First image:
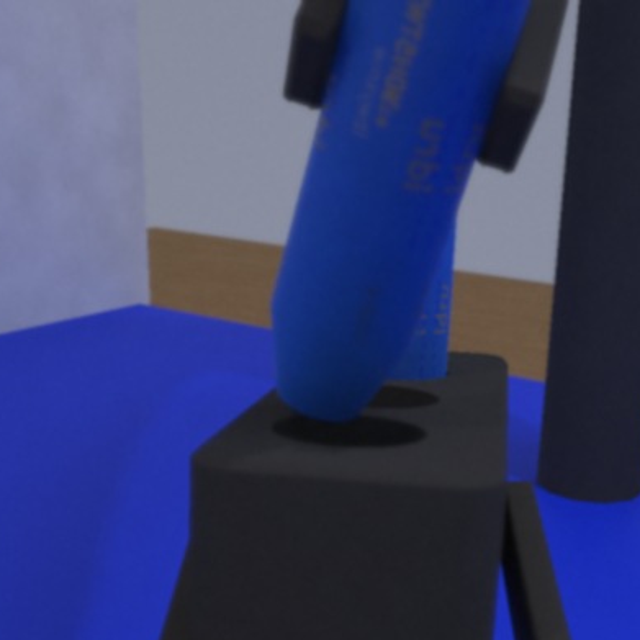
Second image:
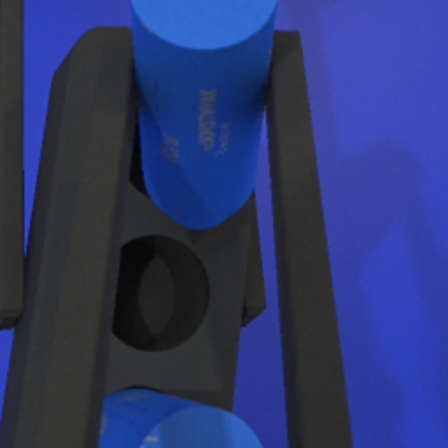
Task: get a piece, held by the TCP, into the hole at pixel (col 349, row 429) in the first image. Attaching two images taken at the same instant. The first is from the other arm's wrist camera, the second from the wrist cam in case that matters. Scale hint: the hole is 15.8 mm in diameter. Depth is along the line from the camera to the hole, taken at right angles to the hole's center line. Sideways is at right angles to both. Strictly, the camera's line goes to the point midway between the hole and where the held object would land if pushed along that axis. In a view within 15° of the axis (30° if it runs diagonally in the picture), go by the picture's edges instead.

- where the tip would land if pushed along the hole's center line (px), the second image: (195, 198)

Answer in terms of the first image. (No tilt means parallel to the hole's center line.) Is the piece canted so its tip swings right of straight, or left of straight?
Left
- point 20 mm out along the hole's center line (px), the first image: (358, 227)
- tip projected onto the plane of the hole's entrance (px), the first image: (318, 414)

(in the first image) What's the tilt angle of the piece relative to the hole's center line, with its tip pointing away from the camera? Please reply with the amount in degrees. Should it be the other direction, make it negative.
+18
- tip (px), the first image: (319, 396)
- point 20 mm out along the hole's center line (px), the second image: (209, 126)
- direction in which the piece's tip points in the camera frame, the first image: [-0.28, 0.81, 0.52]
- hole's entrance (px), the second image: (172, 147)
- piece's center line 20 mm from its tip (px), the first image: (371, 223)
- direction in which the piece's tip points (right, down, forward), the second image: [-0.03, 0.53, 0.85]
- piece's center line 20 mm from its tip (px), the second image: (200, 134)
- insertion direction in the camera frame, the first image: [-0.05, 0.97, 0.25]
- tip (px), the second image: (199, 197)

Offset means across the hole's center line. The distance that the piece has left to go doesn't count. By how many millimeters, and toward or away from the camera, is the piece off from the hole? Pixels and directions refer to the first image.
7.2 mm away from the camera.

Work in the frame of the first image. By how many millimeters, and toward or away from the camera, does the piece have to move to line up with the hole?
7.2 mm toward the camera.

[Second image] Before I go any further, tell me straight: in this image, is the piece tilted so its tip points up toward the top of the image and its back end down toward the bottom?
No

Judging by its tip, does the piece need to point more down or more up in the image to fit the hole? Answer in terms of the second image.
up
